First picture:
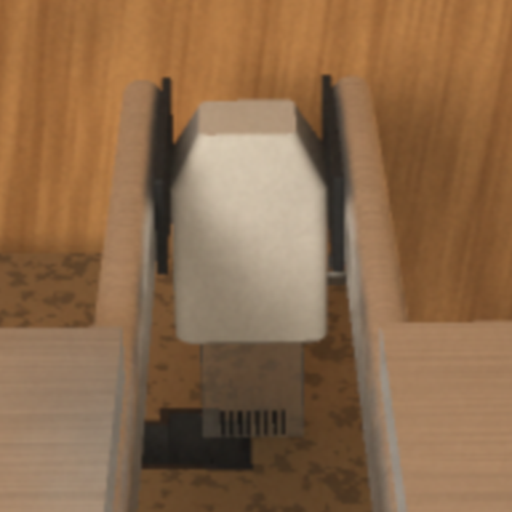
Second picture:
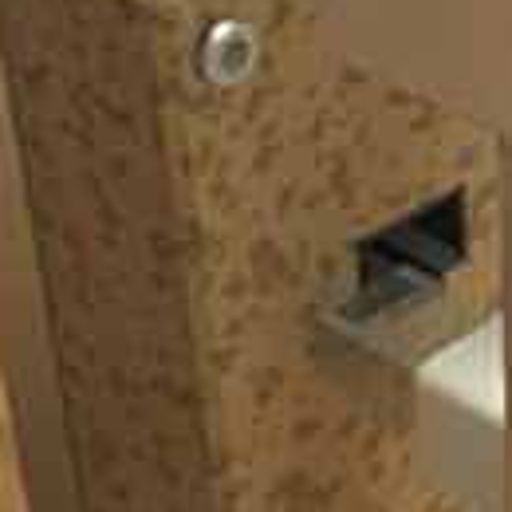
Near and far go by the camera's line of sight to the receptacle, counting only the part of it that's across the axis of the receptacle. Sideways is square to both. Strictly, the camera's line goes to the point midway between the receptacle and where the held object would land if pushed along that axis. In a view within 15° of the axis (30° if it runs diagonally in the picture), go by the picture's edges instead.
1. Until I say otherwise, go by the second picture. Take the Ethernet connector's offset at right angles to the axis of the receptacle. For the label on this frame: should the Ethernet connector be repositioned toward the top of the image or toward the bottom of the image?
Top
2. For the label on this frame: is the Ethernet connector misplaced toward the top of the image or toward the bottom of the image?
Bottom
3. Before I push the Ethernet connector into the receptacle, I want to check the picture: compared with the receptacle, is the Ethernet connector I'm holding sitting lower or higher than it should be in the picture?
lower
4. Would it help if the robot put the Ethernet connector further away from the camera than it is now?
Yes
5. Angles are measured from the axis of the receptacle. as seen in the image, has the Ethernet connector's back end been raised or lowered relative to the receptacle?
it's been raised.
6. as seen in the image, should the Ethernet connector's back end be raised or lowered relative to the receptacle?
it should be lowered.
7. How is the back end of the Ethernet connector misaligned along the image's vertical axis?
Tilted up
